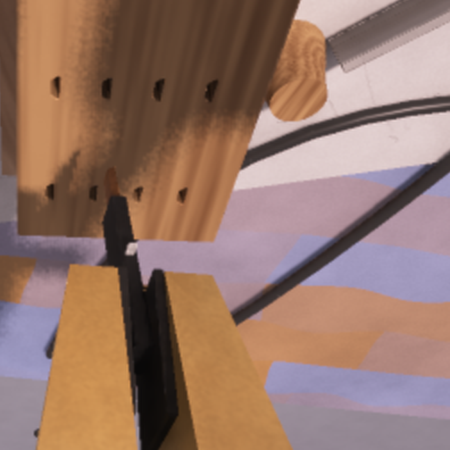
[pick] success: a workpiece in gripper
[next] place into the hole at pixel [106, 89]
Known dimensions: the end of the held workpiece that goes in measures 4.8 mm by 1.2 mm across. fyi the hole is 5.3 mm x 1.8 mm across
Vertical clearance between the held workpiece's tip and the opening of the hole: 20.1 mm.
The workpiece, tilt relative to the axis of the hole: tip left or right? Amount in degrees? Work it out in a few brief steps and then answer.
Tip at (108, 176)
30 mm back along its center line: (129, 304)
If it were straight, that would be at (115, 314)
The difference has a component of 14.7 px right
At about 6.69 px/mm, that's 14.7 / 6.69 = 2.2 mm
Its back end leans asin(2.2 / 30) = 4° that way, so its tip points left
Answer: 4° left
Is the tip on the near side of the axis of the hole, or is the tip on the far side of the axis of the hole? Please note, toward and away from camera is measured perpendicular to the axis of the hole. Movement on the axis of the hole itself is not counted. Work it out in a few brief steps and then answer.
Tip at (108, 176), hole at (106, 89)
Gap along the axis ≈ 20.1 mm
Pushed straight in, it lands at (104, 104)
Its miss has a component of 15.7 px to the far side
Scale that way ≈ 4.04 px/mm
Offset = 15.7 / 4.04 = 3.9 mm
Answer: far side
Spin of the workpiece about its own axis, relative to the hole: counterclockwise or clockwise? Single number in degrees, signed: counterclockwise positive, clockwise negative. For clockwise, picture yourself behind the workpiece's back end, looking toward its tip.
-8
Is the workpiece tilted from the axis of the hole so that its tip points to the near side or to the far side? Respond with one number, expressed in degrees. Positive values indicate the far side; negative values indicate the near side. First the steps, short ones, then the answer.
Tip at (108, 176)
30 mm back along its center line: (129, 304)
If it were straight, that would be at (115, 314)
The difference has a component of 8.7 px to the near side
At about 3.67 px/mm, that's 8.7 / 3.67 = 2.4 mm
Its back end leans asin(2.4 / 30) = 5° that way, so its tip points to the far side
Answer: +5
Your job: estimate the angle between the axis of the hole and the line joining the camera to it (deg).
38
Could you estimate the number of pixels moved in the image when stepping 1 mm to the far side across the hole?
4.1
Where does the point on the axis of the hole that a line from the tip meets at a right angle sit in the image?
(110, 160)
